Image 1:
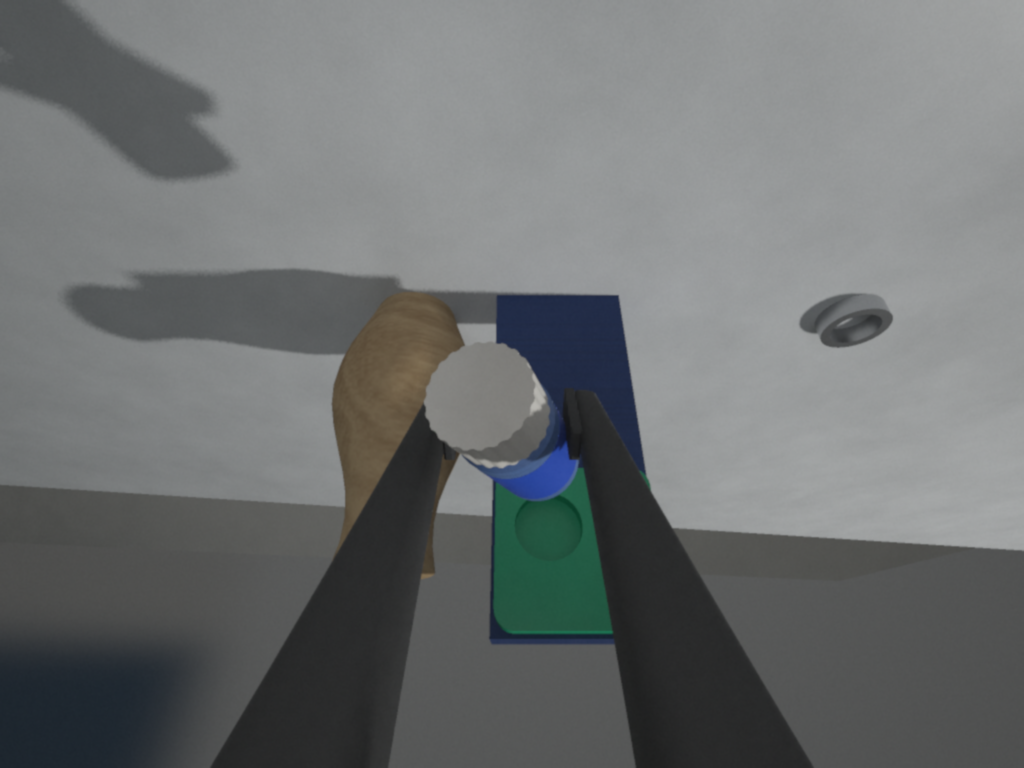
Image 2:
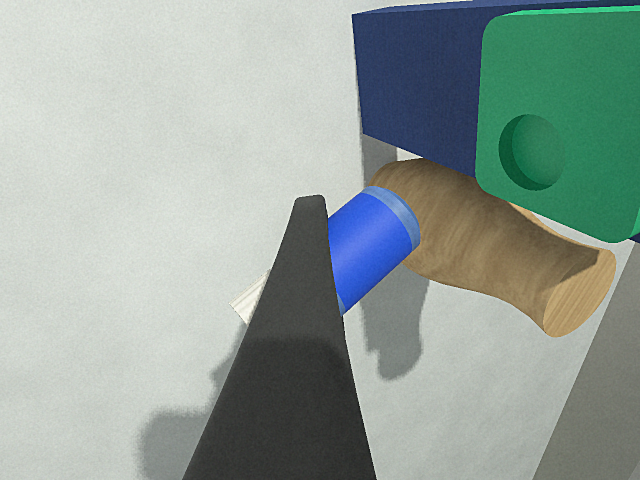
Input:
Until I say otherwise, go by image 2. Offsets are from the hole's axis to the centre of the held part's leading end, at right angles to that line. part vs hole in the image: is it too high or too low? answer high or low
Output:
low
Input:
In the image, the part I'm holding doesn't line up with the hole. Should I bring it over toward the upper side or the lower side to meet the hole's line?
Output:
upper
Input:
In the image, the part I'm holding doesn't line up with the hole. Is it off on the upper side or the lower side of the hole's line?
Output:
lower
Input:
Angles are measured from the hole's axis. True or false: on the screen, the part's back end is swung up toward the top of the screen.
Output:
False
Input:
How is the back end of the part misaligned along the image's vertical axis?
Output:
Tilted down
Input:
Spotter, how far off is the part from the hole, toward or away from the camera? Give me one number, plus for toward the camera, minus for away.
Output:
-6.0 mm
